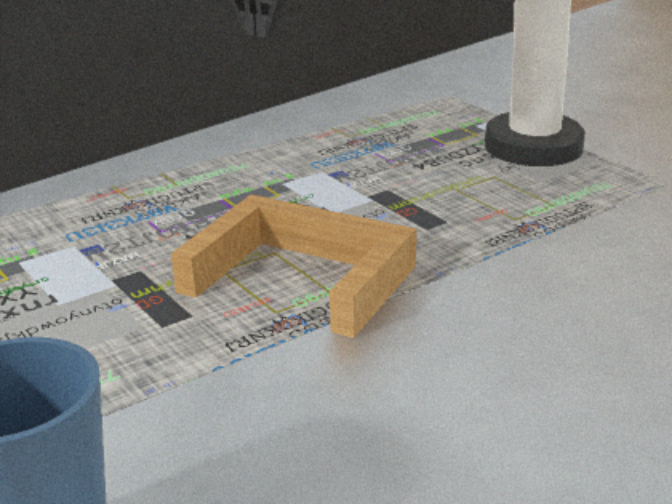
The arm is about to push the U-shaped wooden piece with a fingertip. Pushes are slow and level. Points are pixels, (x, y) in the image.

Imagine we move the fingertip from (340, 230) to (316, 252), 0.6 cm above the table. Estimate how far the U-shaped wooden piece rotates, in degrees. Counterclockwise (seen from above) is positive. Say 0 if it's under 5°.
0
